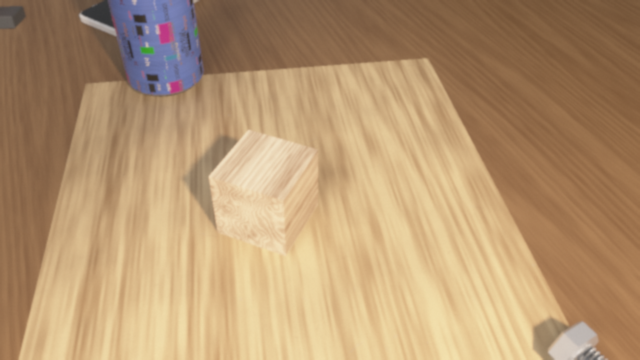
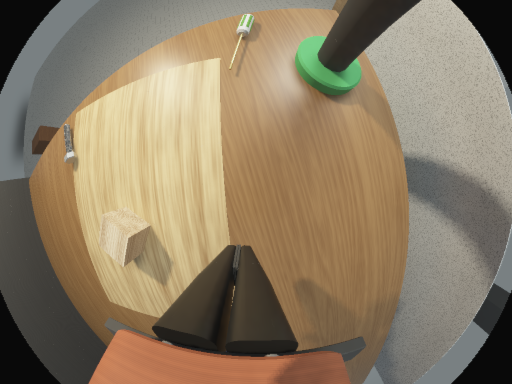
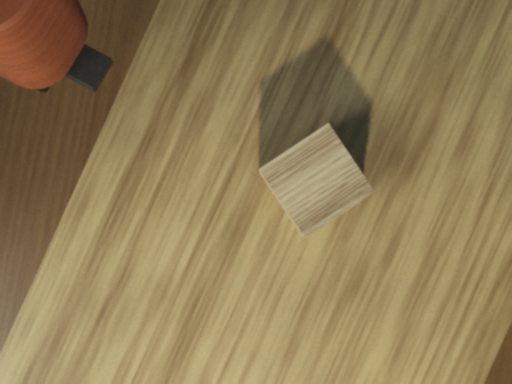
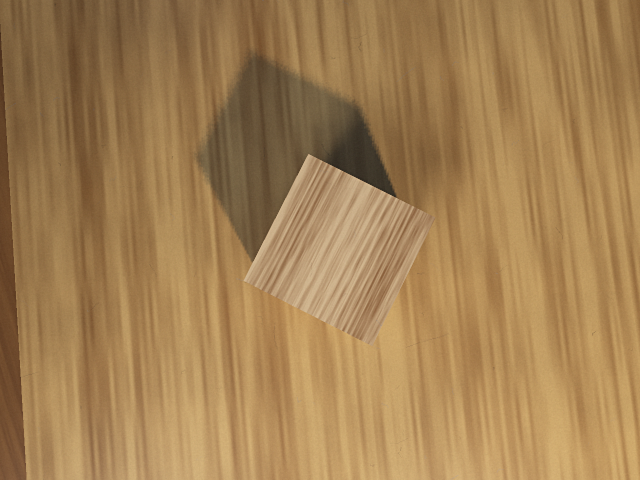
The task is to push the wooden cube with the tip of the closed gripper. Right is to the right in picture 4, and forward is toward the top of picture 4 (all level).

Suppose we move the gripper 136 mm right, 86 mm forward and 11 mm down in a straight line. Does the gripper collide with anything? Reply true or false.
false
